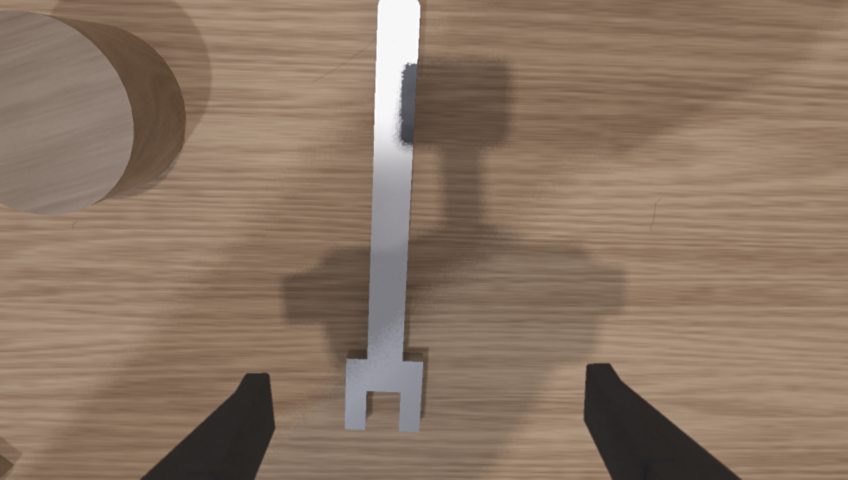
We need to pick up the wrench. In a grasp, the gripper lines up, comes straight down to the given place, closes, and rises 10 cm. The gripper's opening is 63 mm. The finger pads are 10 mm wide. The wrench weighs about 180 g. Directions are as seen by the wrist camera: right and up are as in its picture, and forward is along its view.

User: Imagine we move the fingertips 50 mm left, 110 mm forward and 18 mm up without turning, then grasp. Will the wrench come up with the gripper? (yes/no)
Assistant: no

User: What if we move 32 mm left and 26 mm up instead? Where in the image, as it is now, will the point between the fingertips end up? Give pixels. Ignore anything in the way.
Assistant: (271, 267)
